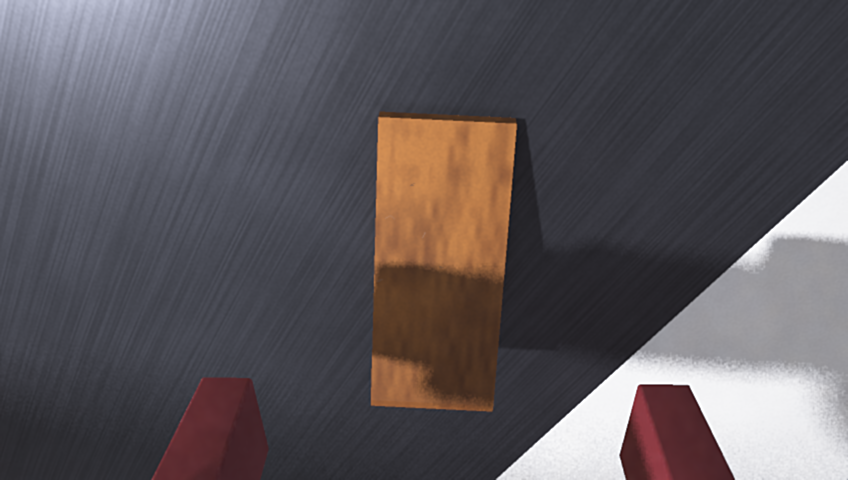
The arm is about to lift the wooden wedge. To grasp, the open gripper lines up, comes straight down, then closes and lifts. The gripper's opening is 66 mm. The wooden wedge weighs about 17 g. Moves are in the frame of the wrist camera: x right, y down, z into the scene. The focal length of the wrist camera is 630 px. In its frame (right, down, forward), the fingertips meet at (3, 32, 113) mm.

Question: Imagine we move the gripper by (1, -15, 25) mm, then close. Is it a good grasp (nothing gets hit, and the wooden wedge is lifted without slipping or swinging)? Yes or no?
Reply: No

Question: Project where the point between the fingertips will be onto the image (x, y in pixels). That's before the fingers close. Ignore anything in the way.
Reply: (445, 319)
